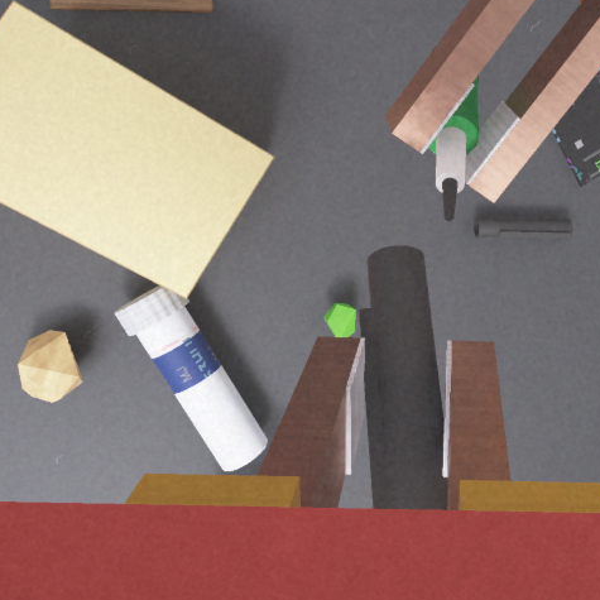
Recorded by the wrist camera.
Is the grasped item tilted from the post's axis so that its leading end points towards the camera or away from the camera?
Towards

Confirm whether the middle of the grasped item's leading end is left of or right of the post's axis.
Left

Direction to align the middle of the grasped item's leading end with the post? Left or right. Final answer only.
Right

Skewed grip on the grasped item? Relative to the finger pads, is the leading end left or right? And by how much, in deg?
Left, 9°

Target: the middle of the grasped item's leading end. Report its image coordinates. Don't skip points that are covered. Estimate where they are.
(395, 257)

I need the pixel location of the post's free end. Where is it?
(448, 217)

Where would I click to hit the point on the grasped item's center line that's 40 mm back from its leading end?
(416, 462)

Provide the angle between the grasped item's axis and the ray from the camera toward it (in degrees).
64°

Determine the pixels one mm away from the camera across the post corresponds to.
3.4

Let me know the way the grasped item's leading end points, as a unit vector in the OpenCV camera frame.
[-0.14, -0.87, 0.47]

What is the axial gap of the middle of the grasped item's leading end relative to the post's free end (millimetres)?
12.3 mm

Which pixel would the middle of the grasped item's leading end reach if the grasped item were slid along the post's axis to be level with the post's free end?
(400, 216)

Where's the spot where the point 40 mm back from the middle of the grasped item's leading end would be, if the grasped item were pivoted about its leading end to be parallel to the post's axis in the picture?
(376, 435)
